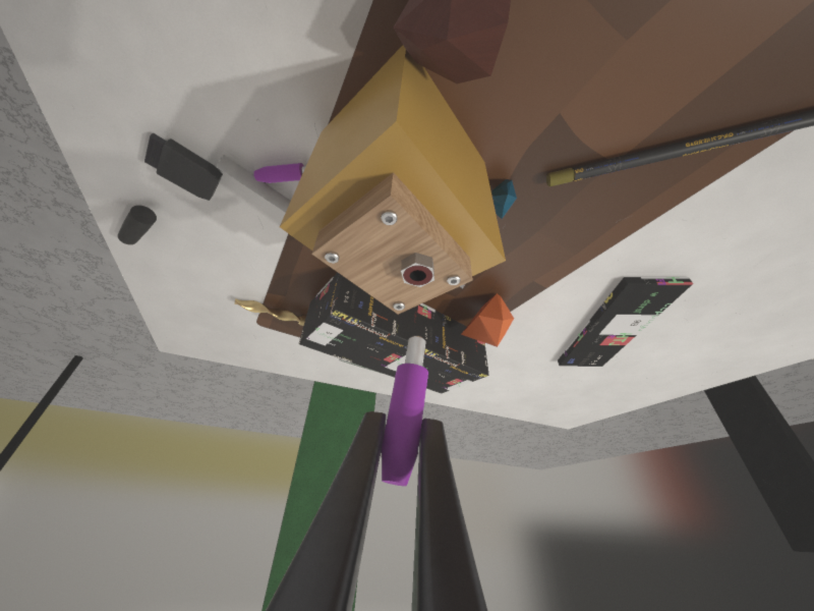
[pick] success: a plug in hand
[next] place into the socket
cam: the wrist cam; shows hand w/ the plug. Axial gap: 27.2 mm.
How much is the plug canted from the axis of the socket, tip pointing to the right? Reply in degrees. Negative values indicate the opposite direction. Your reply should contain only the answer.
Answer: 7
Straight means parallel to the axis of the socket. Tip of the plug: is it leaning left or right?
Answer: Right.
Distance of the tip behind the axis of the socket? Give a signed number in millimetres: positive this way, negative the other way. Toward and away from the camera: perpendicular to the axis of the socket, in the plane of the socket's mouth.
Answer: 0.0
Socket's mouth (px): x=417, y=275
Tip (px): x=417, y=339
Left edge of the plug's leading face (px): x=411, y=338
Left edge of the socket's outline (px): x=409, y=275
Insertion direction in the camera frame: [0.04, -0.80, 0.59]
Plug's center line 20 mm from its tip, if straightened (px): x=416, y=401
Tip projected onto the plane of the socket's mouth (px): x=418, y=275
